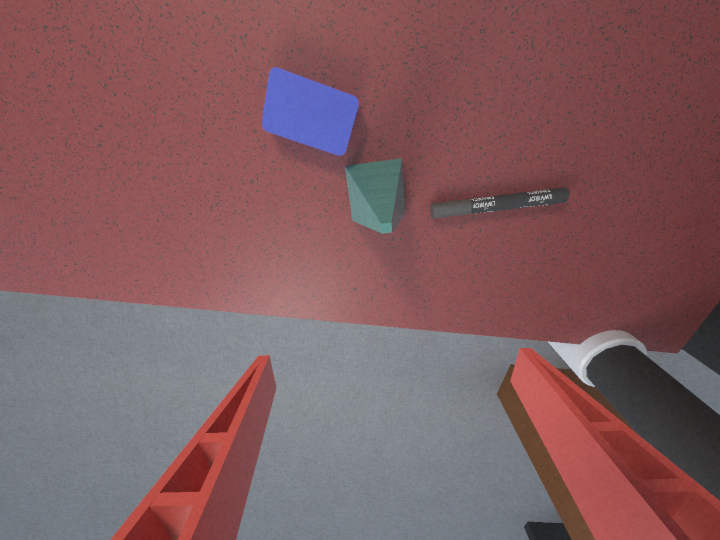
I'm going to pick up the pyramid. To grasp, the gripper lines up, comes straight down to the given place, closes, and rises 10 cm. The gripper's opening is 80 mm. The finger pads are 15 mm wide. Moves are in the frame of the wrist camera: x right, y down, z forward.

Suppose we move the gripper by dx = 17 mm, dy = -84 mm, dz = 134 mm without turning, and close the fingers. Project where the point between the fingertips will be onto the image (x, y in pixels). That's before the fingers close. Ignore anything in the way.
(395, 205)

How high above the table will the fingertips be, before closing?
90 mm

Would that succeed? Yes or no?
Yes

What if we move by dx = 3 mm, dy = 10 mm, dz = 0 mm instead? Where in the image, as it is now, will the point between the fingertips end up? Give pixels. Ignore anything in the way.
(401, 399)

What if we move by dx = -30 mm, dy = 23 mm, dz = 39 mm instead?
(319, 391)
